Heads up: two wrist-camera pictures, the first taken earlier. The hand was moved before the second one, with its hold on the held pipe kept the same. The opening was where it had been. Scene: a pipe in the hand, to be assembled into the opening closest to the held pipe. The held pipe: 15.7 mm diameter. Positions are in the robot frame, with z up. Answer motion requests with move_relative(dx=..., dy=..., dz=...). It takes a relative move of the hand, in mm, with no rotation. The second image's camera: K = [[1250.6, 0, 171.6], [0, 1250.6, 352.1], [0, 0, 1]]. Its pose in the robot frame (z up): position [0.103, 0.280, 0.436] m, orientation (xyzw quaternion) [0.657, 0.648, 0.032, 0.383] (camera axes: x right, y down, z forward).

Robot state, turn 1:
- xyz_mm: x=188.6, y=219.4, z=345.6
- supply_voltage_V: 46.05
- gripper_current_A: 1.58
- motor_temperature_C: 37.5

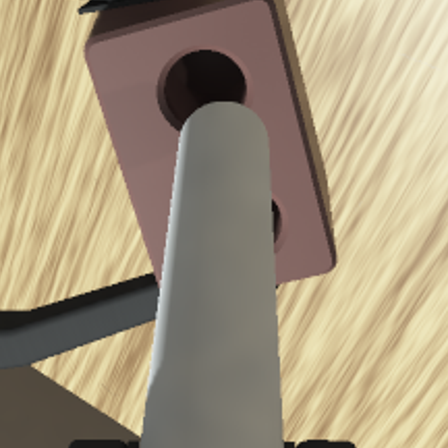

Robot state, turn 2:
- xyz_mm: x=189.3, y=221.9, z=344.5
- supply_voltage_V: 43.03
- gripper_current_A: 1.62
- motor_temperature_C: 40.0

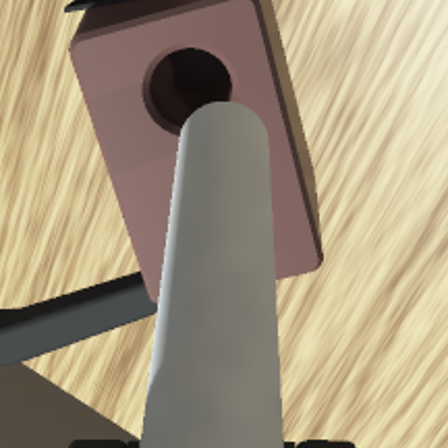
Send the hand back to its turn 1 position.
move_relative(dx=-0.7, dy=-2.5, dz=1.1)
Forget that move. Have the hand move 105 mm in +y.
move_relative(dx=0.0, dy=105.0, dz=0.0)
